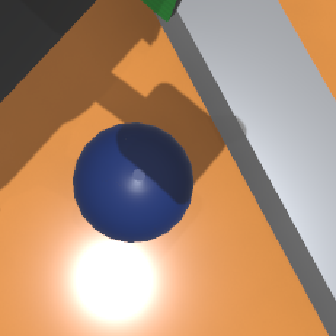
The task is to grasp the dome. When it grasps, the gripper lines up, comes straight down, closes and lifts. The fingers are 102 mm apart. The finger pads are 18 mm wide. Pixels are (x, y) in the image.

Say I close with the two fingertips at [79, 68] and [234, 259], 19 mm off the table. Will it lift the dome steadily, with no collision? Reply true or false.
false
